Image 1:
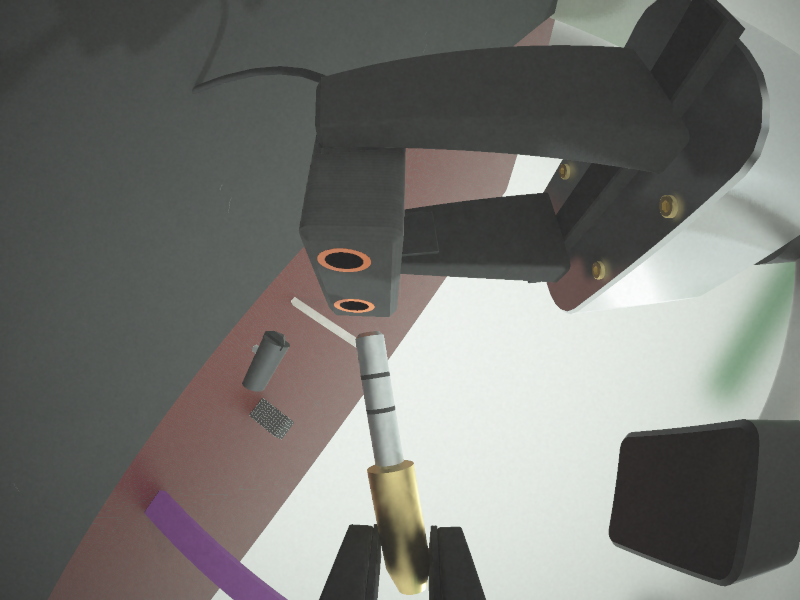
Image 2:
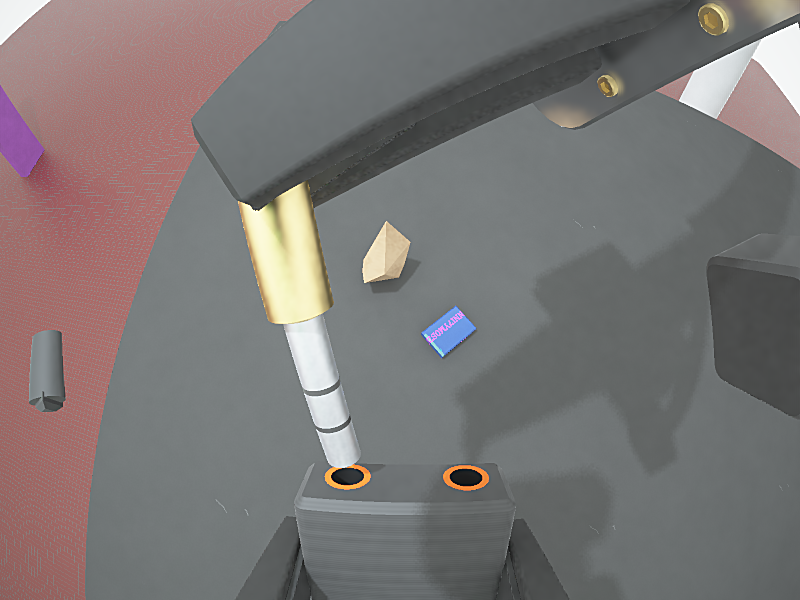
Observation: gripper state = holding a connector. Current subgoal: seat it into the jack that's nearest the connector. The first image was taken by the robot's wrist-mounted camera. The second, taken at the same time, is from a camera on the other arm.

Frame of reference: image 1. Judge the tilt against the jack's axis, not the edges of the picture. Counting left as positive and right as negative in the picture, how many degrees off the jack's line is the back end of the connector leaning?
-11°
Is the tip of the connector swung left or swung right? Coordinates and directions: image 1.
It's swung left.
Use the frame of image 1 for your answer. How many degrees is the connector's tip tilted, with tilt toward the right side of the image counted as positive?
-11°
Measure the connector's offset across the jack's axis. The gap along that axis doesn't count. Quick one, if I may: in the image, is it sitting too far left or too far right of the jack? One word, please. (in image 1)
right
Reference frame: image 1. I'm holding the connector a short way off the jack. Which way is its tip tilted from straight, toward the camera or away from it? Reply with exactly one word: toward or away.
toward
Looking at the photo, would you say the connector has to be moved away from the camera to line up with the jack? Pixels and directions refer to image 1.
Yes
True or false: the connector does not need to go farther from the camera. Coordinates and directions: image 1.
False
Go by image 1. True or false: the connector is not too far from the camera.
True
